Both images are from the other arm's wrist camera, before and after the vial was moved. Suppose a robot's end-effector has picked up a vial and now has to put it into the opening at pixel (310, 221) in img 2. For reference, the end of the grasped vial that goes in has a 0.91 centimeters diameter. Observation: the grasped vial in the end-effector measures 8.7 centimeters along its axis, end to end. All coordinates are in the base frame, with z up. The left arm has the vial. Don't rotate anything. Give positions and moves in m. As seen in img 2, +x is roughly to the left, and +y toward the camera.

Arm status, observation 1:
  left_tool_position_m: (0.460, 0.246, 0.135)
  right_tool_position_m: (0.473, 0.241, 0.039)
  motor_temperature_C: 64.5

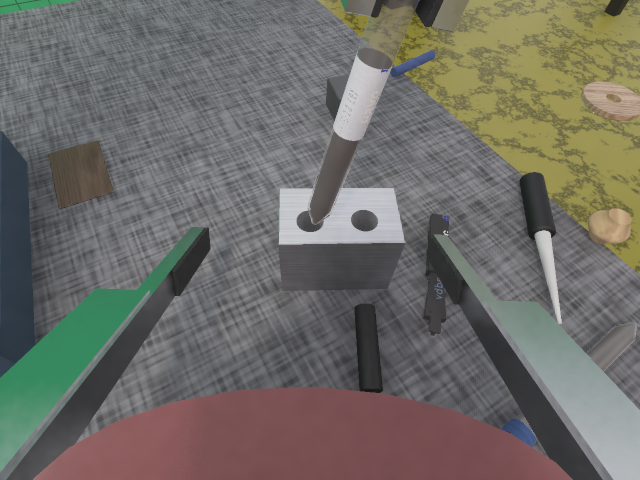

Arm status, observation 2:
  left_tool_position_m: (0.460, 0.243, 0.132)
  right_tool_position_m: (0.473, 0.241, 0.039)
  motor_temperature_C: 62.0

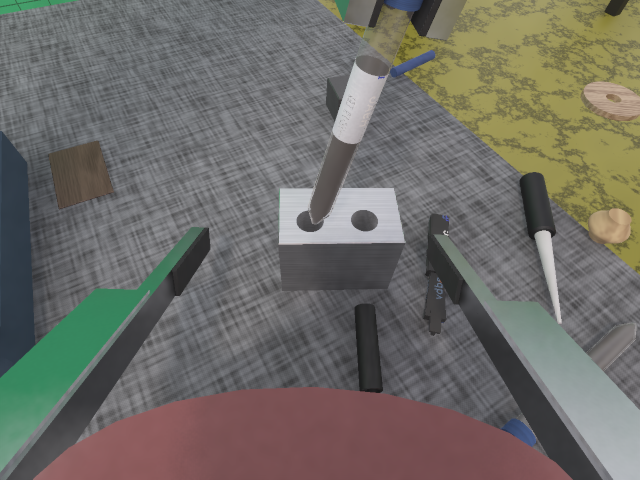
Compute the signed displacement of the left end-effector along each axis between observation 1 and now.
(0.000, -0.003, -0.003)
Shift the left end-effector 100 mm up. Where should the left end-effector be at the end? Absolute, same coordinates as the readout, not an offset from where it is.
(0.460, 0.243, 0.232)
